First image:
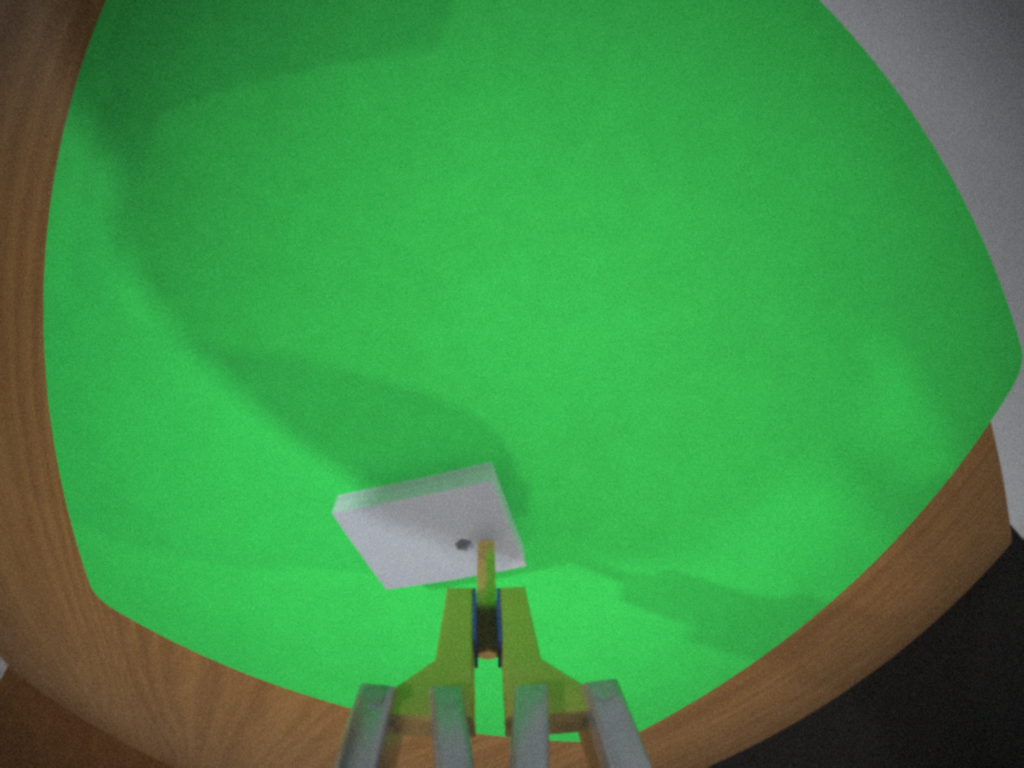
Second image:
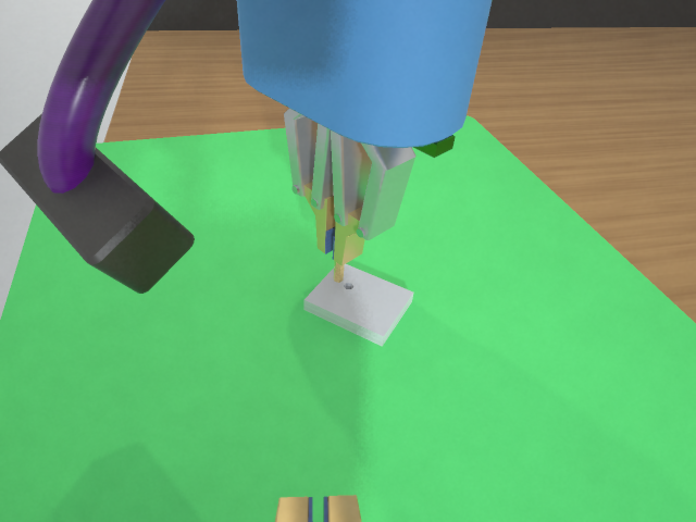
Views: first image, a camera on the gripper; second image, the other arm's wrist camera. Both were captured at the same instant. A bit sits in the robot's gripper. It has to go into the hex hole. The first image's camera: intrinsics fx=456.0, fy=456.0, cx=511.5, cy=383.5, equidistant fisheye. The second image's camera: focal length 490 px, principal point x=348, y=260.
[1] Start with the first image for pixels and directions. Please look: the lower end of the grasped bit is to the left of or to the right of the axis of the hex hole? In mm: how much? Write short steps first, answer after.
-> Leading end at x=485, y=544, hex hole at x=464, y=545
Gap along the axis ≈ 1.7 mm
Pushed straight in, it lands at x=485, y=540
Its miss has a component of 21.5 px right
Scale that way ≈ 3.39 px/mm
Offset = 21.5 / 3.39 = 6.3 mm
So: right, 6.3 mm

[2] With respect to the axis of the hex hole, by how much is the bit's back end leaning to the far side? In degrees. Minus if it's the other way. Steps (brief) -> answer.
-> If it were straight, the bit would be seen about 49° from end-on
It's seen about 50° from end-on
Its back end leans 50 - 49 = 1° to the far side, so its leading end points to the near side
So: 1

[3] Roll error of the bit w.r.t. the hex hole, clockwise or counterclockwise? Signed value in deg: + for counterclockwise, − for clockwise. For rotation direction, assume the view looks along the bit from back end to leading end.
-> -16

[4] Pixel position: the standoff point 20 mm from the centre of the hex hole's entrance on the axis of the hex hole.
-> x=463, y=599

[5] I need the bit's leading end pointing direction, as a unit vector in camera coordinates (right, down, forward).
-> [-0.05, -0.50, 0.87]

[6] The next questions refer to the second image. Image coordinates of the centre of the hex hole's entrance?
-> x=348, y=286

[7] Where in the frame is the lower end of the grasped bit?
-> x=338, y=279

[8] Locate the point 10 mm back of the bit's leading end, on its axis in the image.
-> x=339, y=266

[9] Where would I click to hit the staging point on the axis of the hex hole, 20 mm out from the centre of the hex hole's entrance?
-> x=350, y=259

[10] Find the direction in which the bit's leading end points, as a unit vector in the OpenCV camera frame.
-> [-0.07, 0.76, 0.65]

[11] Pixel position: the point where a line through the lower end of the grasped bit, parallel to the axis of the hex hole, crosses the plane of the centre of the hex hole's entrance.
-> x=338, y=281

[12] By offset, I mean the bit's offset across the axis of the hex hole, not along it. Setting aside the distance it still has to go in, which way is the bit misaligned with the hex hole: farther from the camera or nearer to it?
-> Farther

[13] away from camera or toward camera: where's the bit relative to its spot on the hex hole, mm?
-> away from camera, 2.9 mm
